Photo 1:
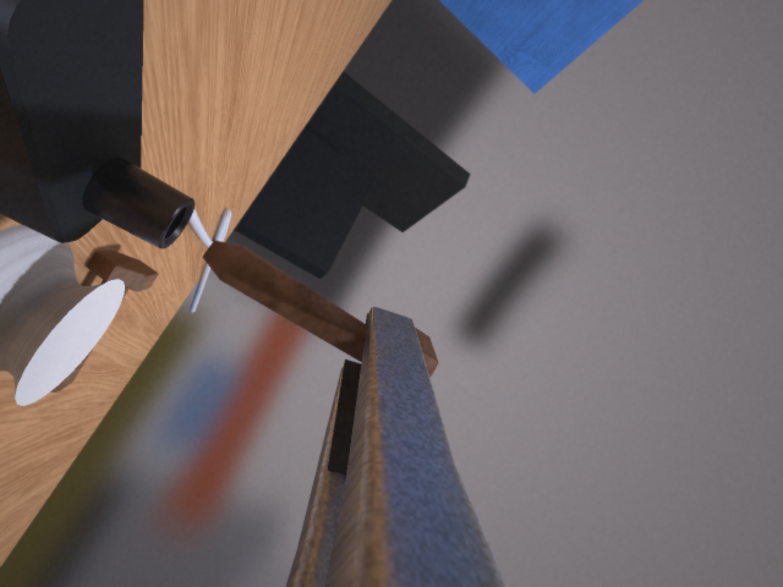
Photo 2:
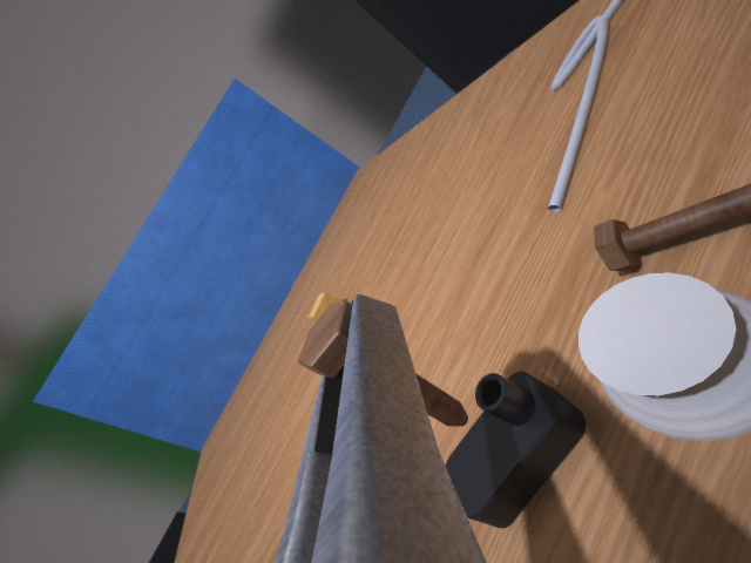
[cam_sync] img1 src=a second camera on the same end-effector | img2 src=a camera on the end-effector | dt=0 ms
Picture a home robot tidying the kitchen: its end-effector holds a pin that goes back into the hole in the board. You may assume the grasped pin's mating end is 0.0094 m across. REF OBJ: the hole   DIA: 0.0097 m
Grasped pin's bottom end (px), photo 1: (208, 248)
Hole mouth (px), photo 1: (178, 224)
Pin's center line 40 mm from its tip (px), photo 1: (351, 335)
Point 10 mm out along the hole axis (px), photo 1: (217, 245)
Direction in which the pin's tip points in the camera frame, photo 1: [-0.75, -0.53, -0.39]
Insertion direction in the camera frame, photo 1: [-0.81, -0.49, -0.32]
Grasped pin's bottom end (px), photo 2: (462, 419)
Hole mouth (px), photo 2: (489, 391)
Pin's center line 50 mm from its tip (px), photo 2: (353, 351)
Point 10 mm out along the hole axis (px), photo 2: (470, 381)
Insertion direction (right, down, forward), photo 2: [0.81, 0.47, 0.34]
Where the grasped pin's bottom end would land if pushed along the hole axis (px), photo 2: (484, 429)
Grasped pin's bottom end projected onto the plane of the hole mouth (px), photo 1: (159, 222)
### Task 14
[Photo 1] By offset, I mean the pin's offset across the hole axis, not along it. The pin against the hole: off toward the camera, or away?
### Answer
toward the camera
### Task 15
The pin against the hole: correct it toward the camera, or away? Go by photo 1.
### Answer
away
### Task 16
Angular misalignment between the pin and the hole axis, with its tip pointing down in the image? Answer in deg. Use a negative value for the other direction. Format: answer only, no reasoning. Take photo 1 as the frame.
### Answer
-3
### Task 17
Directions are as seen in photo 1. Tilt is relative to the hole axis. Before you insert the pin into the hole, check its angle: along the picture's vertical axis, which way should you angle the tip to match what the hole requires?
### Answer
Down
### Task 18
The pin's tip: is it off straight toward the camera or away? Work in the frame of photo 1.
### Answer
Toward, by 5°.
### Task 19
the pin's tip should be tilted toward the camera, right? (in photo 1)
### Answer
no
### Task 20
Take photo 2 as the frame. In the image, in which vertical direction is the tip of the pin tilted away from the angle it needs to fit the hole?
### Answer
Down
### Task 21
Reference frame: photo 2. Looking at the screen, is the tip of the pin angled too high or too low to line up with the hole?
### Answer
Too low
